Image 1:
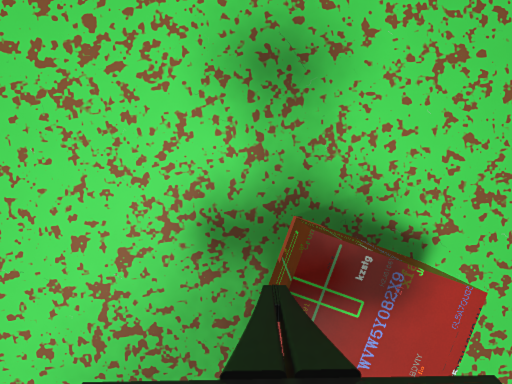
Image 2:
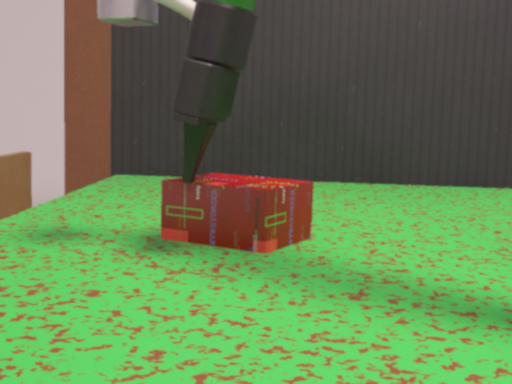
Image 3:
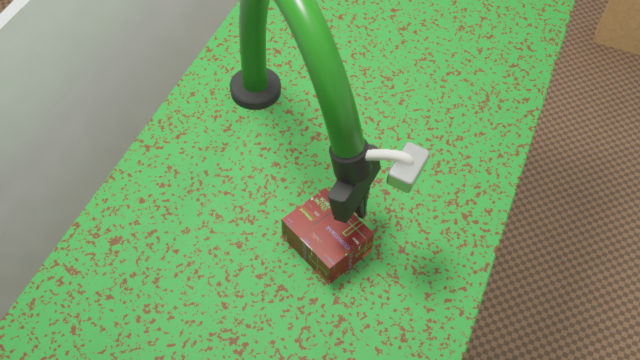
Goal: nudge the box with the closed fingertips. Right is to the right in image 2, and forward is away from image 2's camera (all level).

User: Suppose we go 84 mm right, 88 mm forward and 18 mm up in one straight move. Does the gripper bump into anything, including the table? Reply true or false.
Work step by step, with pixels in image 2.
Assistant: Path of the gripper's tip: [187, 181] to [283, 155]
Height above the table: 54 mm to 72 mm
Nothing is in the way.
Answer: false
